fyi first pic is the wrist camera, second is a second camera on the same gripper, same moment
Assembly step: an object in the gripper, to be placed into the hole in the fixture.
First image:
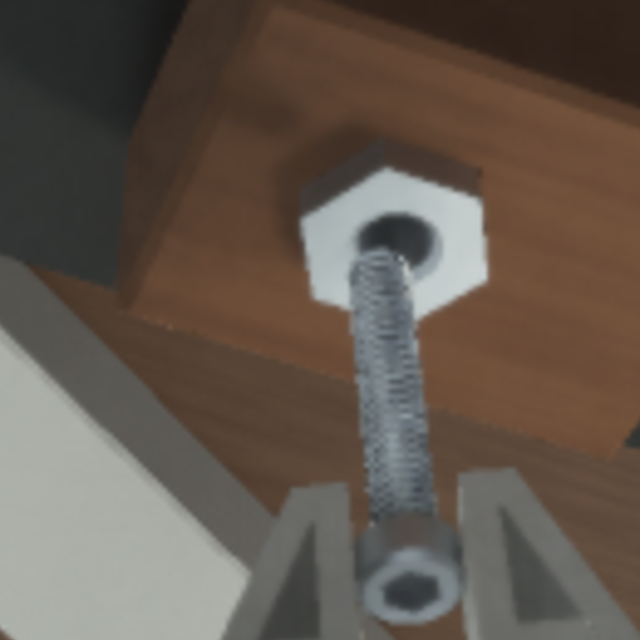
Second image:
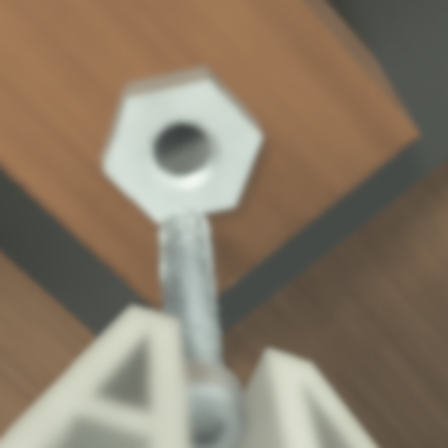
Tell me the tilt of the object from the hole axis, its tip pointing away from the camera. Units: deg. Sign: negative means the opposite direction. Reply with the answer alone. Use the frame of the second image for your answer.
1.3

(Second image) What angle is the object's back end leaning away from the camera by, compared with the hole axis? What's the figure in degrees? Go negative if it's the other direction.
-1.3

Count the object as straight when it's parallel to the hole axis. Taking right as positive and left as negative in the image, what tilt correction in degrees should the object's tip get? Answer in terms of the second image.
-2.3°

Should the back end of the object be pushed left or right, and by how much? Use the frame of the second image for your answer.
Right, 2.3°

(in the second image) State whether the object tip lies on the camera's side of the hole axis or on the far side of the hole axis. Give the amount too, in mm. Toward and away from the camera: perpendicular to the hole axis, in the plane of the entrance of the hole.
Far side, 4 mm

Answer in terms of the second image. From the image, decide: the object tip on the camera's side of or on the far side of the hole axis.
Far side
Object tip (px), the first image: (378, 270)
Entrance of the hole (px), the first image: (395, 250)
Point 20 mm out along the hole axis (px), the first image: (403, 460)
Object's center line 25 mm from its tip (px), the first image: (407, 553)
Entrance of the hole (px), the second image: (182, 153)
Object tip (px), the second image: (184, 228)
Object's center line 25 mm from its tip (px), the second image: (195, 402)
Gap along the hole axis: 6 mm
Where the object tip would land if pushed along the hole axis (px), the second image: (178, 194)
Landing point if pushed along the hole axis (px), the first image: (376, 207)

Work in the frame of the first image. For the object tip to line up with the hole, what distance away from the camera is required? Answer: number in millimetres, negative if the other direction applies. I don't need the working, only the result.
4

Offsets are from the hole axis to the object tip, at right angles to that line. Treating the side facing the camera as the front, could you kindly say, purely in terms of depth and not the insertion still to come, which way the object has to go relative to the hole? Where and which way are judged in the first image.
Toward the back
